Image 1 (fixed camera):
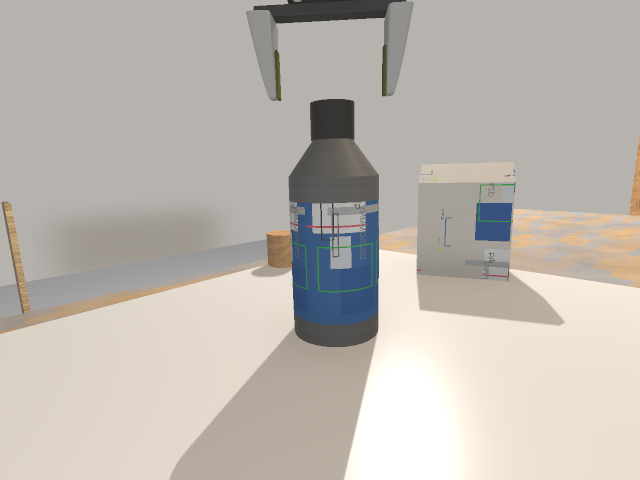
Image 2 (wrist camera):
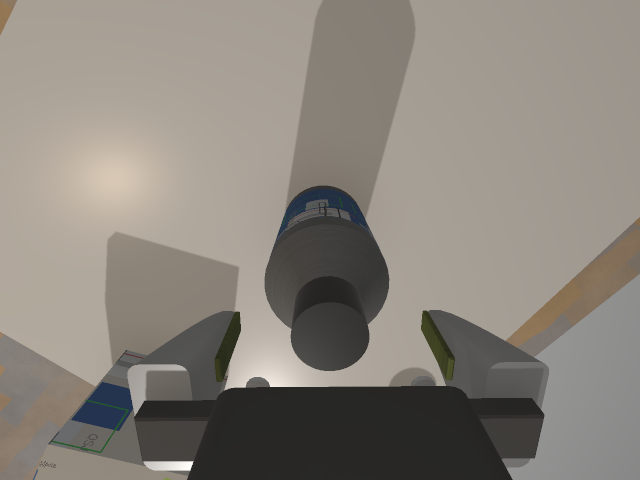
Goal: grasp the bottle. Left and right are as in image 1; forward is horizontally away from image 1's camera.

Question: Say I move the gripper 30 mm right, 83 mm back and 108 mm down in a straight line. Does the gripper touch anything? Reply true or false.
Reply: false
